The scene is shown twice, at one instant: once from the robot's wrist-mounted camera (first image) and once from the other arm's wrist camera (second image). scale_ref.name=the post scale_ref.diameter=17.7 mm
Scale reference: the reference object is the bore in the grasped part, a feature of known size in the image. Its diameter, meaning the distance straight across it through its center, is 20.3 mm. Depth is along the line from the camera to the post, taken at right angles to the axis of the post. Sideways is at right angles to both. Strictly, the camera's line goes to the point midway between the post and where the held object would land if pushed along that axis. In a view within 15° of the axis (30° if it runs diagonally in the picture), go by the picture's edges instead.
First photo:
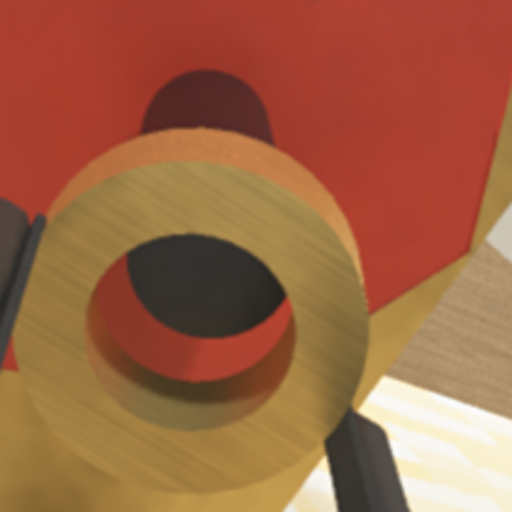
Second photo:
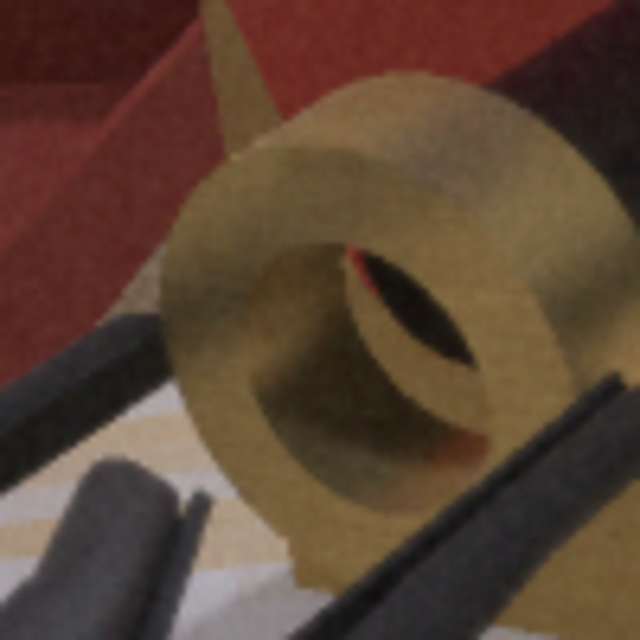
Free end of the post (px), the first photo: (212, 258)
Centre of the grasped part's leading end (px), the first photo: (195, 290)
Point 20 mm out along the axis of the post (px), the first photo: (215, 324)
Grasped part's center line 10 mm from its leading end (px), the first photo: (190, 325)
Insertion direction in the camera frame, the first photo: [0.00, -0.36, 0.93]
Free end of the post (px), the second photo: (462, 251)
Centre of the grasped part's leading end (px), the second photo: (463, 304)
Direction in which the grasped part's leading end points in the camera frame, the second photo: [0.53, -0.53, 0.66]
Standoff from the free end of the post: 1.1 mm
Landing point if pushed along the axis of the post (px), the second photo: (470, 299)
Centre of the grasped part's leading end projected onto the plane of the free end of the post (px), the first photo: (195, 287)
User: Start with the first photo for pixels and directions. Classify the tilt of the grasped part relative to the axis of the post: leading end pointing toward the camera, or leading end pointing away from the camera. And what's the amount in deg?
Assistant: 1° toward
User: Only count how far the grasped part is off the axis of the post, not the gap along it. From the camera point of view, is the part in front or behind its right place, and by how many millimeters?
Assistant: Behind, 3.0 mm
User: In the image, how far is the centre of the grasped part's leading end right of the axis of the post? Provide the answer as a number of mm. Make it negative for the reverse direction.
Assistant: -1.8
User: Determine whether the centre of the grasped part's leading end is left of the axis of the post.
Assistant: Yes
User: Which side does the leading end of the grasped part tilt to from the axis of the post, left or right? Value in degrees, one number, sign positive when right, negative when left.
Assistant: 3
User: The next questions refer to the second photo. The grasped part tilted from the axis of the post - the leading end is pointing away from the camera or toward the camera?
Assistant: Toward
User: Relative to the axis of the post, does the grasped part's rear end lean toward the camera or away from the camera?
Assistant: Away
